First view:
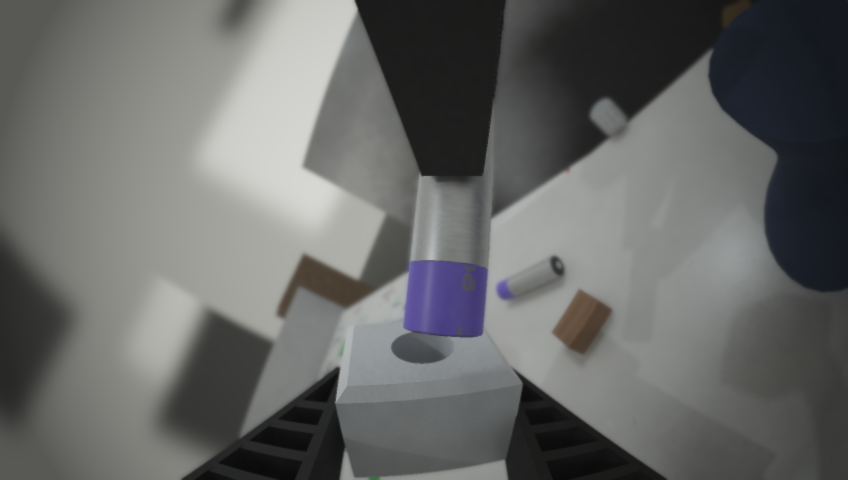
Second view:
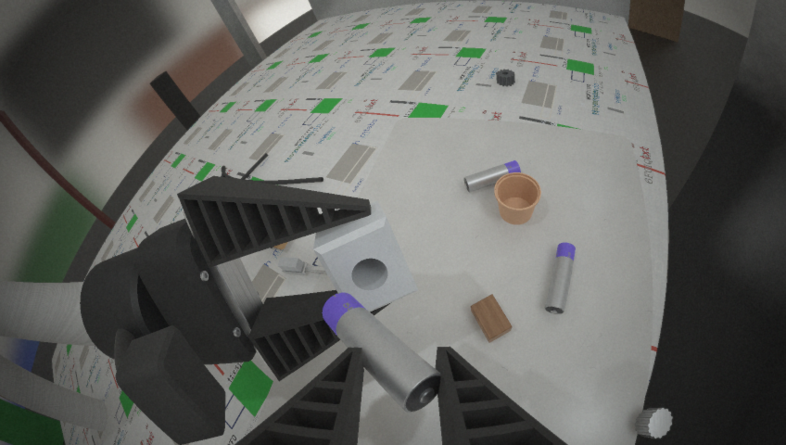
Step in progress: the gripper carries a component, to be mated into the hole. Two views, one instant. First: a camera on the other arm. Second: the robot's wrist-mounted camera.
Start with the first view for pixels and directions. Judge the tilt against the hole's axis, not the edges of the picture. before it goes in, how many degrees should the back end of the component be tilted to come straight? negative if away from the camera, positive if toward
+24°

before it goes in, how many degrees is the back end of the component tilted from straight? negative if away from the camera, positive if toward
-24°

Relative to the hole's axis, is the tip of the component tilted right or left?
left

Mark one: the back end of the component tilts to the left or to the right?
right

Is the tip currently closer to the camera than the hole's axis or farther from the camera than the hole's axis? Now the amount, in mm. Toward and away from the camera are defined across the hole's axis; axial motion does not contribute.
closer, 15 mm

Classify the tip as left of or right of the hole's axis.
right
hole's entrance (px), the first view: (422, 345)
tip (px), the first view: (442, 332)
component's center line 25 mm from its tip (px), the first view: (454, 198)
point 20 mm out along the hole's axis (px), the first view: (421, 265)
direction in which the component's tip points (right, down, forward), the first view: [-0.10, 0.97, -0.20]
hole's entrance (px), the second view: (369, 274)
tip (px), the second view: (338, 308)
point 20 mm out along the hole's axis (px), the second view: (376, 301)
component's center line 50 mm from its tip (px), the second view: (425, 394)
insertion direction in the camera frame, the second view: [-0.18, -0.31, 0.93]
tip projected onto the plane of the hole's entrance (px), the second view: (338, 292)
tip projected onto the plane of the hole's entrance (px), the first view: (442, 384)

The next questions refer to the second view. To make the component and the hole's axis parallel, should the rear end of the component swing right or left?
left

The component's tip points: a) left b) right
a
